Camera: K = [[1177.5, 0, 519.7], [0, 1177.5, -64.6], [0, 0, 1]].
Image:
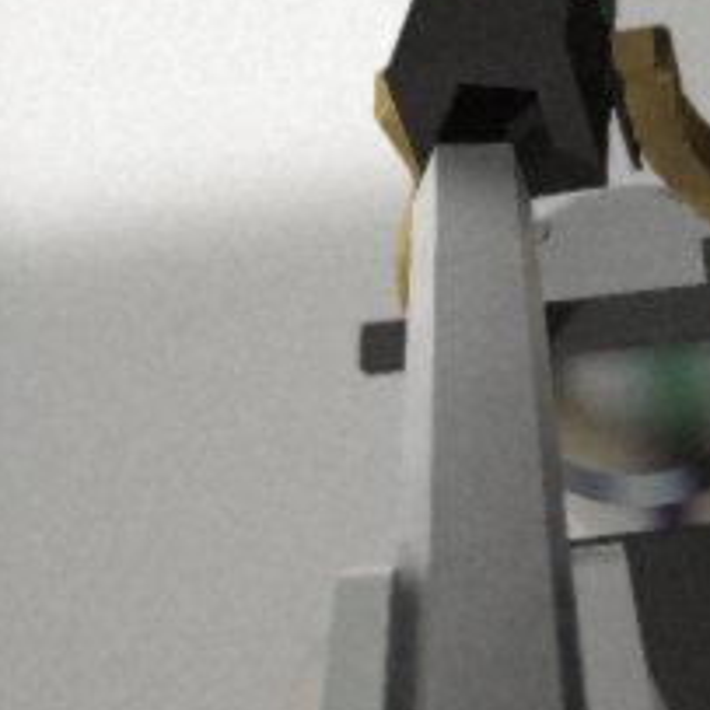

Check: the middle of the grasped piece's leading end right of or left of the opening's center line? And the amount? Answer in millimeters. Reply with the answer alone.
1.4 mm left
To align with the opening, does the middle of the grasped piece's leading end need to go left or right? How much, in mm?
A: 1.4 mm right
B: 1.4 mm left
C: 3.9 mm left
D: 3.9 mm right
A
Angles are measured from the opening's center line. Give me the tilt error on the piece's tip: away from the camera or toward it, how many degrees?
Away from the camera, 5°
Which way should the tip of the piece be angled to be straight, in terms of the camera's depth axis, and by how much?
Toward the camera, 5°
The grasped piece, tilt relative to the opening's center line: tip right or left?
Left
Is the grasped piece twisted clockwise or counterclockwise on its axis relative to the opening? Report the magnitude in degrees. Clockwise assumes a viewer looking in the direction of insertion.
0°
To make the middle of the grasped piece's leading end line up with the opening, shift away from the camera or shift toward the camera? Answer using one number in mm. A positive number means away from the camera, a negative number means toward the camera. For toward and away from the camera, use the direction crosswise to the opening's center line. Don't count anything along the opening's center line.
-4.4
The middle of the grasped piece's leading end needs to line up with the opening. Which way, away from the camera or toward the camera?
Toward
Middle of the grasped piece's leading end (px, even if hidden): (473, 185)
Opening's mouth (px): (496, 131)
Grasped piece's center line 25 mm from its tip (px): (478, 343)
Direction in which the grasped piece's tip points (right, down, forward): [-0.06, -0.39, 0.92]
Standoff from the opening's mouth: 4.7 mm
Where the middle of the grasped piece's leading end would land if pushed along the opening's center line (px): (478, 160)
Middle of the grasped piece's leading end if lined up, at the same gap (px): (491, 156)
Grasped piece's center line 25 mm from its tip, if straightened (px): (437, 355)
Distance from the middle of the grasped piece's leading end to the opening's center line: 4.7 mm
